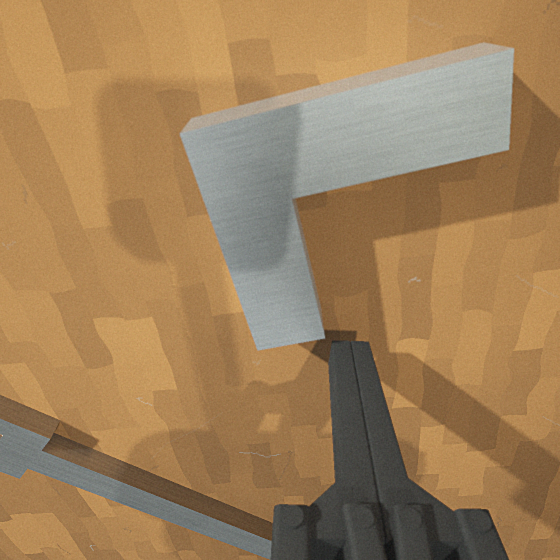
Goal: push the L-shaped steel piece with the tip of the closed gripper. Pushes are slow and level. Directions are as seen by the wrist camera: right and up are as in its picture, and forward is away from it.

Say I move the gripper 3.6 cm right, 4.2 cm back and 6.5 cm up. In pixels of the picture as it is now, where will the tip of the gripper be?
(530, 103)

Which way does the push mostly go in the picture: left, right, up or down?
up

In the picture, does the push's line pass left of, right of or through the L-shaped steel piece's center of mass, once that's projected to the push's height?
Right of it

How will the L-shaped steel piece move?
It slides, and turns counterclockwise by about 10° (seen from above).

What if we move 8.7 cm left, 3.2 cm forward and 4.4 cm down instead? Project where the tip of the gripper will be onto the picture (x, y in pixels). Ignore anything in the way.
(122, 447)
